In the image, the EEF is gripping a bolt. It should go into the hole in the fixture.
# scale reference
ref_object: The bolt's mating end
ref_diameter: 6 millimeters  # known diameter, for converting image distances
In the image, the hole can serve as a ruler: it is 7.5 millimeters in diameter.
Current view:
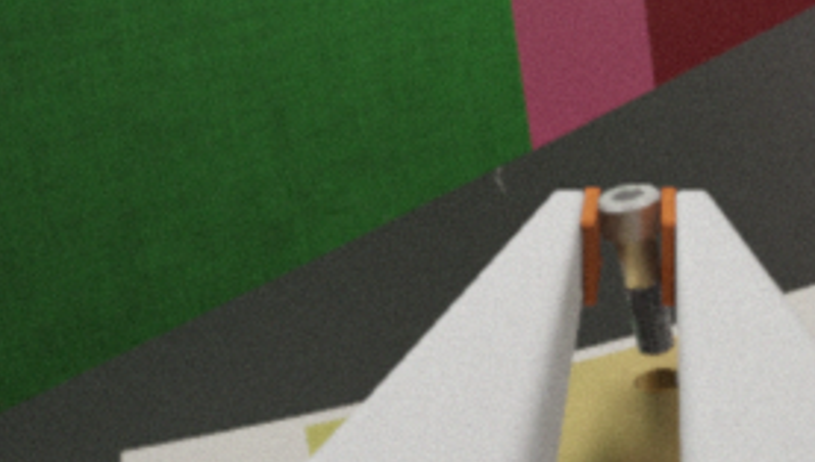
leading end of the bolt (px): (656, 347)
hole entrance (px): (658, 380)
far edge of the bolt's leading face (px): (655, 339)
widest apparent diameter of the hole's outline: 51 px
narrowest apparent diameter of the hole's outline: 24 px
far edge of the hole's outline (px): (657, 368)
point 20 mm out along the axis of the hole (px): (642, 257)
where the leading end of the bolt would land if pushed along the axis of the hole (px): (658, 365)

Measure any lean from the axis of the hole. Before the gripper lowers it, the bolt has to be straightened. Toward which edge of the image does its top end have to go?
Right

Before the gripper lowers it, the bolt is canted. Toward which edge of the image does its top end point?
Left

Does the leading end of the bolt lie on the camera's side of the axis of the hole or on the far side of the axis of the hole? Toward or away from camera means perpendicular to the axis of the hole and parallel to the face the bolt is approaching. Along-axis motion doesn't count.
far side

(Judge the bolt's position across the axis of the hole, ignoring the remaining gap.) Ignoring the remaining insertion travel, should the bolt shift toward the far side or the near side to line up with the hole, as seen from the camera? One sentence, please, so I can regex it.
It should shift toward the near side.
